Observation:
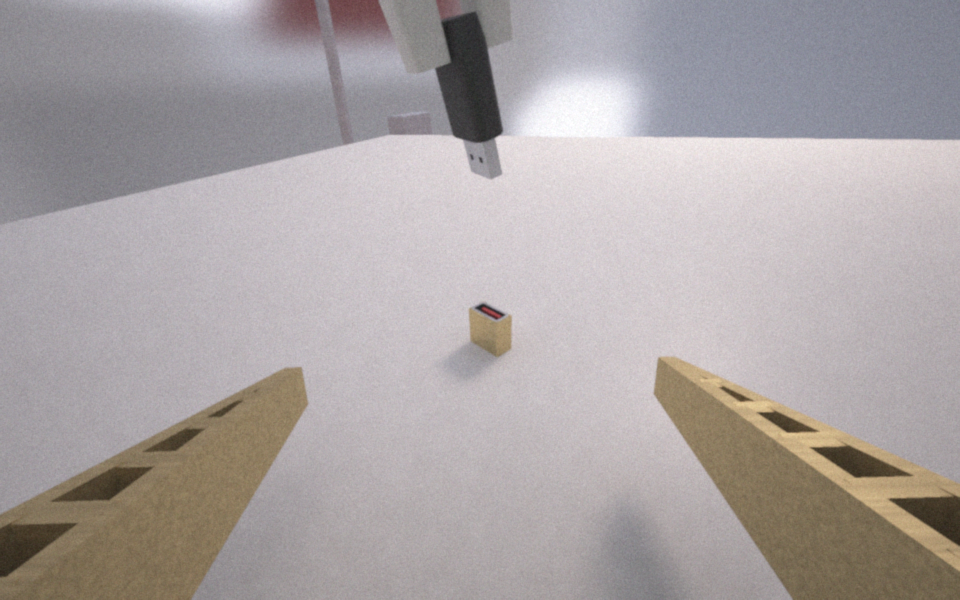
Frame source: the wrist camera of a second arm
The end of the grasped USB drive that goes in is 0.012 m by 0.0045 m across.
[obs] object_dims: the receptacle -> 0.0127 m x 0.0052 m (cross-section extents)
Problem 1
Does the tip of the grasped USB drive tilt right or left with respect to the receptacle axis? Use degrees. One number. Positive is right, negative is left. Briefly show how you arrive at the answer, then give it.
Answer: Tip at (486, 173)
30 mm back along its center line: (461, 66)
If it were straight, that would be at (483, 61)
The difference has a component of 21.6 px left
At about 3.68 px/mm, that's 21.6 / 3.68 = 5.9 mm
Its back end leans asin(5.9 / 30) = 11° that way, so its tip points right
Answer: 11

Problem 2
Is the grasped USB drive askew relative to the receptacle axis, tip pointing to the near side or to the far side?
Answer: far side

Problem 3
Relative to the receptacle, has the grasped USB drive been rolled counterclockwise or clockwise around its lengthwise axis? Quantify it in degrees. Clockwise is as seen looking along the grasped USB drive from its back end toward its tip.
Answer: clockwise, 11°

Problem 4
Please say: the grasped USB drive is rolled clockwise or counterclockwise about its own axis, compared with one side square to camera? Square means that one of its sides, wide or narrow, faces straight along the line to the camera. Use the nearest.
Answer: counterclockwise

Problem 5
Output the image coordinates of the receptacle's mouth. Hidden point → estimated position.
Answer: (489, 311)

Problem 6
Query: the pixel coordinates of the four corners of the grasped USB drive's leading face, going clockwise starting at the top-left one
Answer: (470, 172), (482, 167), (503, 174), (491, 180)

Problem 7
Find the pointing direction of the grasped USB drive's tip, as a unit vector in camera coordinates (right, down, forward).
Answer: [0.23, 0.75, 0.62]

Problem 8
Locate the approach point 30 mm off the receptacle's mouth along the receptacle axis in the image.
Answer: (487, 236)

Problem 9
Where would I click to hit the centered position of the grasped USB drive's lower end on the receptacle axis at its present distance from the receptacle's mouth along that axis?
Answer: (486, 173)

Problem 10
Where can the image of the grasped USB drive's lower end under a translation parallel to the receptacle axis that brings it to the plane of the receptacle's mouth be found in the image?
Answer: (490, 311)
